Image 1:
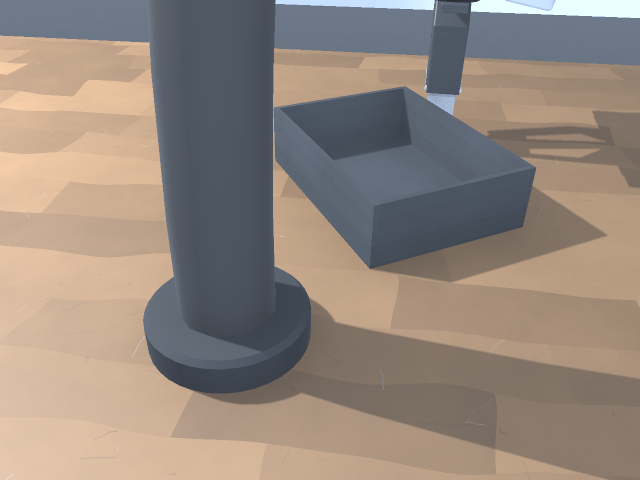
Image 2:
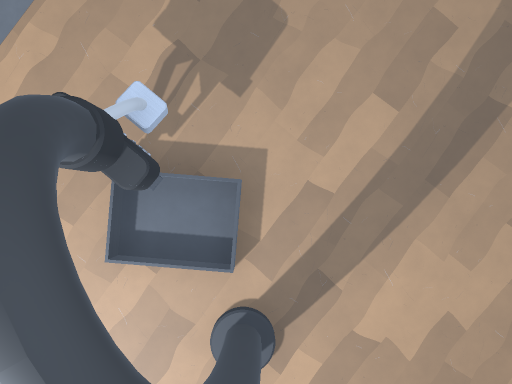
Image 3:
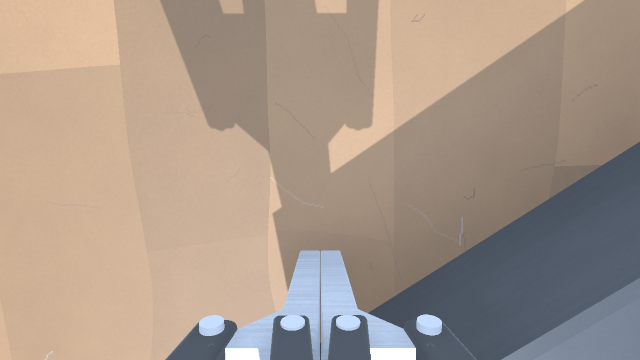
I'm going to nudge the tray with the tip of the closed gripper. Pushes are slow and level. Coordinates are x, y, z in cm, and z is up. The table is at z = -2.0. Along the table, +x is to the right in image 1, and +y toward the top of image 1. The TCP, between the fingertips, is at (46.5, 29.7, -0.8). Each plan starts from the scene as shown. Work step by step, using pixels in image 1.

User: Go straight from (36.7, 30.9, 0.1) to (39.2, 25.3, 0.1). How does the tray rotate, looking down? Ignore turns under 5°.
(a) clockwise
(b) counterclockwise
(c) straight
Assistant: Center of mass: (389, 172)
Path: (327, 114) to (359, 141)
The line of the push goes through the center of mass.
That leaves almost no lever to turn it.
Answer: c

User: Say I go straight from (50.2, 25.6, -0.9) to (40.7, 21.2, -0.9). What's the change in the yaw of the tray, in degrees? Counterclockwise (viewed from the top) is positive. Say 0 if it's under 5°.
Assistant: Center of mass: (389, 172)
Path: (489, 151) to (380, 175)
Looking along the push, its line passes 0.7 cm right of the center of mass.
Pushing on the right turns it counterclockwise.
Answer: 7

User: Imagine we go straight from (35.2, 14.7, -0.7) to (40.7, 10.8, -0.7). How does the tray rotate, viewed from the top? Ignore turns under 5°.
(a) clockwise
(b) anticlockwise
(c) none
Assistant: Center of mass: (389, 172)
Path: (308, 217) to (394, 250)
Looking along the push, its line passes 8.4 cm right of the center of mass.
Pushing on the right turns it counterclockwise.
Answer: b

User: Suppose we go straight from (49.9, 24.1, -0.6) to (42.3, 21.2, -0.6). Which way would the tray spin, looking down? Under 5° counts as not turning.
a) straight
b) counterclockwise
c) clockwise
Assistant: Center of mass: (389, 172)
Path: (490, 156) to (401, 172)
The line of the push goes through the center of mass.
That leaves almost no lever to turn it.
Answer: a

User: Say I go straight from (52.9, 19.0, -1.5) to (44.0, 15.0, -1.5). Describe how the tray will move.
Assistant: Center of mass: (389, 172)
Path: (544, 196) to (434, 225)
Looking along the push, its line passes 6.4 cm left of the center of mass.
Pushing on the left turns it clockwise.
Answer: It slides, and turns clockwise by about 35° (seen from above).

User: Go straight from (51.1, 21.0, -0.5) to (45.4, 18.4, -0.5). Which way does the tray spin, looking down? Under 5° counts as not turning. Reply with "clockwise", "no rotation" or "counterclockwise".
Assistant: Center of mass: (389, 172)
Path: (516, 171) to (448, 187)
Looking along the push, its line passes 3.8 cm left of the center of mass.
Pushing on the left turns it clockwise.
Answer: clockwise

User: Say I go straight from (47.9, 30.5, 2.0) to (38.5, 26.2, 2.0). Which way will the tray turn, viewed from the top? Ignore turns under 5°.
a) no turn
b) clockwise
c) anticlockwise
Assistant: Center of mass: (389, 172)
Path: (456, 95) to (350, 114)
Looking along the push, its line passes 6.2 cm right of the center of mass.
Pushing on the right turns it counterclockwise.
Answer: c
